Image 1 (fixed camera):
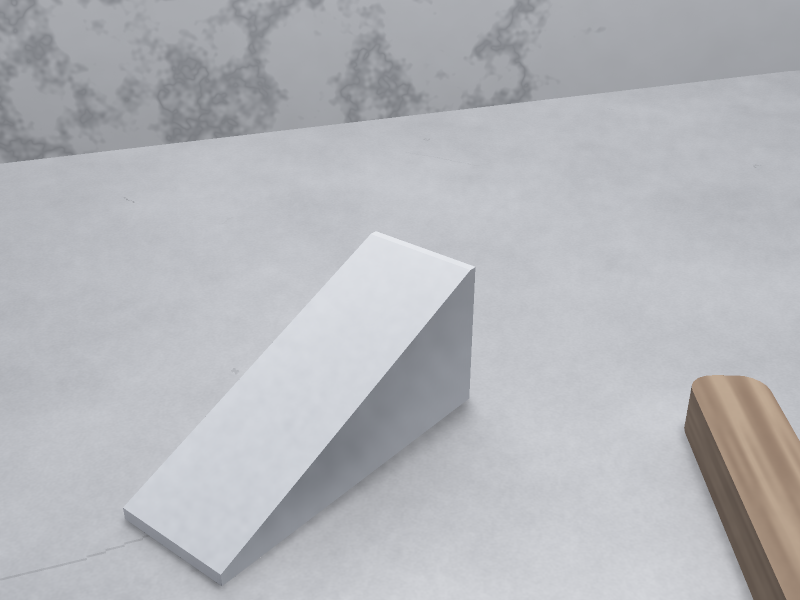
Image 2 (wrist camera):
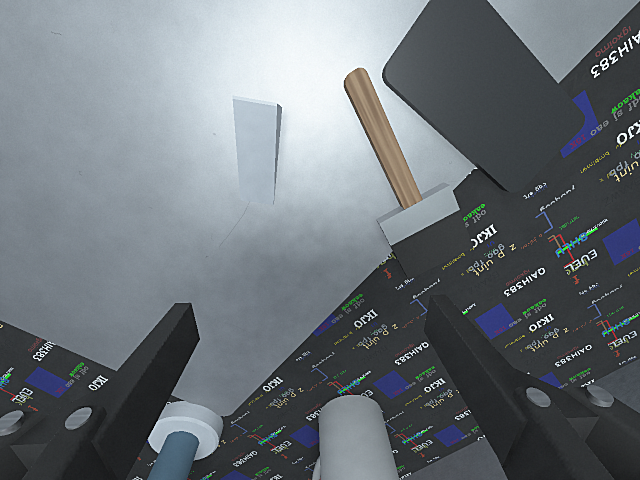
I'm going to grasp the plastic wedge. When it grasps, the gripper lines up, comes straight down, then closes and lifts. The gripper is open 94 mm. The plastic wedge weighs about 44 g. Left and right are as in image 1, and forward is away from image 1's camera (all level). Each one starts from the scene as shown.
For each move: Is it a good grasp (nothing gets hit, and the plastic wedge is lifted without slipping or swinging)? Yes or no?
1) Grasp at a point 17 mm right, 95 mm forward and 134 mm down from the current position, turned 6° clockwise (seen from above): Yes
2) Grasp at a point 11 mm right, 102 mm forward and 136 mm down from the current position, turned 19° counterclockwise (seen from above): No
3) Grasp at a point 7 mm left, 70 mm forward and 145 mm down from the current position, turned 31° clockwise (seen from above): Yes
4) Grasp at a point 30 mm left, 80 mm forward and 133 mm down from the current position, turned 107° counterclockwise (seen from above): No
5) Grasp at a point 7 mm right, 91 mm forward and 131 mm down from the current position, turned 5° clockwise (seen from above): Yes
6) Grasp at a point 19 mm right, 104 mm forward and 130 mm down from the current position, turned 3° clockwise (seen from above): No
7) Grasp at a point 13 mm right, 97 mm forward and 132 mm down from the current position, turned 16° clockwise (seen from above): Yes
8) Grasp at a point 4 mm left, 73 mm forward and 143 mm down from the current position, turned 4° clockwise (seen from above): Yes
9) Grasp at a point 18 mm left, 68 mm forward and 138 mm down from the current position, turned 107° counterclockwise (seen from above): No
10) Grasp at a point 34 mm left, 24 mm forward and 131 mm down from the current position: No
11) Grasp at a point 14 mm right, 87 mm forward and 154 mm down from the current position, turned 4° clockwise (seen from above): No
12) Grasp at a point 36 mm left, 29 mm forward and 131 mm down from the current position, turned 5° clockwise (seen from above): No
